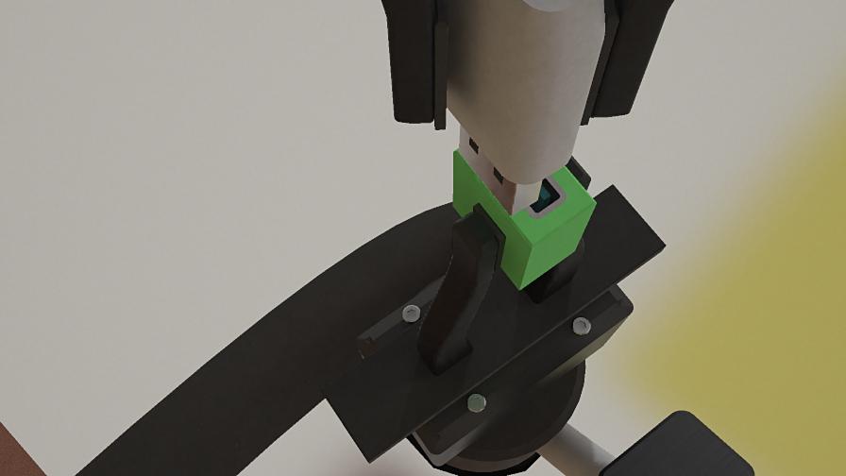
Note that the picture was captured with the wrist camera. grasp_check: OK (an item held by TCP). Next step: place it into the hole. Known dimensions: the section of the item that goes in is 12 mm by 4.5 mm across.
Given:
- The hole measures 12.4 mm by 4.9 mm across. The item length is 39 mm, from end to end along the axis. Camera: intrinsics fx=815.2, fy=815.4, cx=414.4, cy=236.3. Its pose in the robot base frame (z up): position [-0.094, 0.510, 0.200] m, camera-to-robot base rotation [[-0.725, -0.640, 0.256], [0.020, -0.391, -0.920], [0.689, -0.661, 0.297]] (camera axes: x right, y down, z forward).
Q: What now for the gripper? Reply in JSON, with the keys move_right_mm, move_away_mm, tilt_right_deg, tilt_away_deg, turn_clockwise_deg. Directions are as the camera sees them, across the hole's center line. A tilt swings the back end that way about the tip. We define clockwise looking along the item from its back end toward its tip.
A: {"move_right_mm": 3.7, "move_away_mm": 8.9, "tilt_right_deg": 0, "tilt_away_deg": -7, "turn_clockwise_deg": -2}
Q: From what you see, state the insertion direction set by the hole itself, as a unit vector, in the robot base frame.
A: [0.00, -1.00, 0.09]
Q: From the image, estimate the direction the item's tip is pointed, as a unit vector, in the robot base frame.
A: [-0.07, -1.00, -0.02]
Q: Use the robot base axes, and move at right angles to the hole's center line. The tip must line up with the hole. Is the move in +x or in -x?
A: +x
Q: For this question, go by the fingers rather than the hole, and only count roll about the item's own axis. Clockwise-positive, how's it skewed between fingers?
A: -31°
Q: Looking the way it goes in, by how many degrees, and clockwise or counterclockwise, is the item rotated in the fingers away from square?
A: It's rotated 31° counterclockwise away from square.
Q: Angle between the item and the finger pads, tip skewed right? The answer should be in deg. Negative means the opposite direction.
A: 0
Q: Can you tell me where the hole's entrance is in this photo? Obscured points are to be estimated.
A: x=524, y=175
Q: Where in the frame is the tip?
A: x=497, y=175
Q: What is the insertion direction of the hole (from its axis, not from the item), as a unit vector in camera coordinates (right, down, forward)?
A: [0.04, 0.33, 0.94]
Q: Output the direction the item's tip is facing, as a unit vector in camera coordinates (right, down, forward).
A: [0.02, 0.45, 0.89]
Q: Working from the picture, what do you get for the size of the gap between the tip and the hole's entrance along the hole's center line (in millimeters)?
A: 18.5 mm
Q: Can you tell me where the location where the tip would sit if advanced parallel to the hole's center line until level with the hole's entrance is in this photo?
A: x=490, y=224
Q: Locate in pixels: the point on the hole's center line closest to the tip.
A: x=536, y=120
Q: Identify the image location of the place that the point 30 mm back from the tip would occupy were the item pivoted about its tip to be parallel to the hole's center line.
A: x=514, y=50
